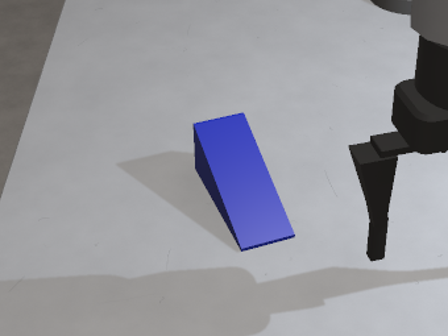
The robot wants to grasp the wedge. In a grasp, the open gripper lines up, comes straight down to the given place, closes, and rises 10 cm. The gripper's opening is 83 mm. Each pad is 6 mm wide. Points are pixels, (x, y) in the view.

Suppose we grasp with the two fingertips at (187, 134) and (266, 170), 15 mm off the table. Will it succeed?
No.
